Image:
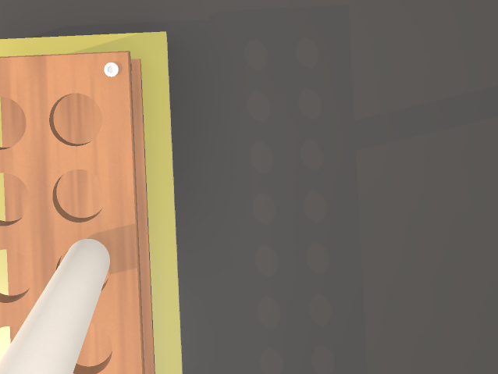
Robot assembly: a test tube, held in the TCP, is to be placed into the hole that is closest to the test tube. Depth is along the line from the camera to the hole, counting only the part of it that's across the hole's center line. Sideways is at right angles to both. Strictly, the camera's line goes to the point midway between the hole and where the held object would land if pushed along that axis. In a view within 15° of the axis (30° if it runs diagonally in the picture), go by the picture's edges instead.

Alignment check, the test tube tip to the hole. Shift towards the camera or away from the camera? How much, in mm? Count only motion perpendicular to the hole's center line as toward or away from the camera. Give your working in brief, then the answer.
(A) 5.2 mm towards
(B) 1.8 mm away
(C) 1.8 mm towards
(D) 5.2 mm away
Leading end at [88, 259], hole at [82, 272]
Gap along the axis ≈ 2.3 mm
Pushed straight in, it lands at [89, 256]
Its miss has a component of 17.2 px towards the camera
Scale that way ≈ 3.33 px/mm
Offset = 17.2 / 3.33 = 5.2 mm
=> D
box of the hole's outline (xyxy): [55, 245, 108, 299]
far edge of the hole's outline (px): [70, 296]
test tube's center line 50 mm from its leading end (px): [42, 356]
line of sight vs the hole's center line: 24°
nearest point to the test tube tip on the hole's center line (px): [80, 275]
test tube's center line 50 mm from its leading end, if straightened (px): [42, 356]
